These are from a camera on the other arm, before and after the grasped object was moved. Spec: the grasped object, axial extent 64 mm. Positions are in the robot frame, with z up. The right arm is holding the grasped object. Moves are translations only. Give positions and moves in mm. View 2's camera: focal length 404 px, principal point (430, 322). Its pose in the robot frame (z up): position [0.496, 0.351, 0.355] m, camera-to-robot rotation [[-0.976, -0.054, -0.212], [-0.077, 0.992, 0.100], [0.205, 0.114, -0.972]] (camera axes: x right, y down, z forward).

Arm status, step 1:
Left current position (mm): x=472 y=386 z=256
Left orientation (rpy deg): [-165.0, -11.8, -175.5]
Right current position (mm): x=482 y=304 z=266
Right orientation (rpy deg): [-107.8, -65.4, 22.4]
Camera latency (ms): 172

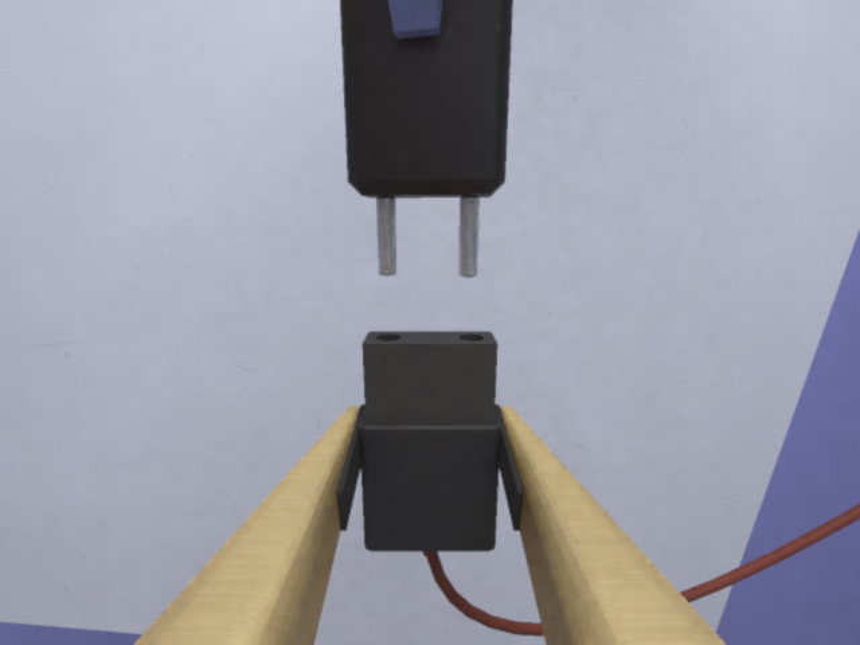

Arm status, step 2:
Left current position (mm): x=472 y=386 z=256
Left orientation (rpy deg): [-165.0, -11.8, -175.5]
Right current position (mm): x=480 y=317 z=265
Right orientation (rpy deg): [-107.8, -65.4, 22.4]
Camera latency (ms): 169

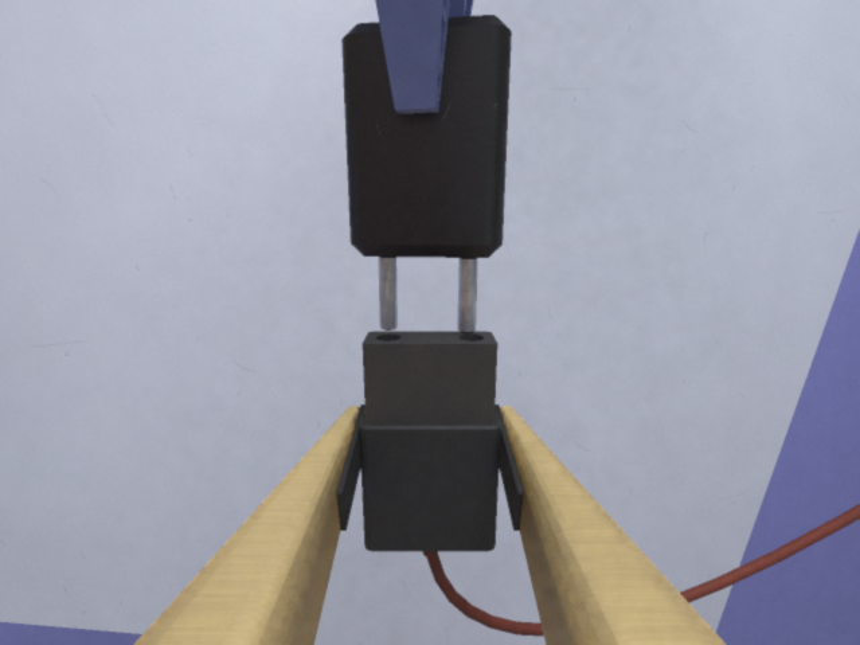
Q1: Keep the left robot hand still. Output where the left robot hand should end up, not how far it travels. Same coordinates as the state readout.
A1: x=472 y=386 z=256
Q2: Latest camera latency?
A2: 169 ms
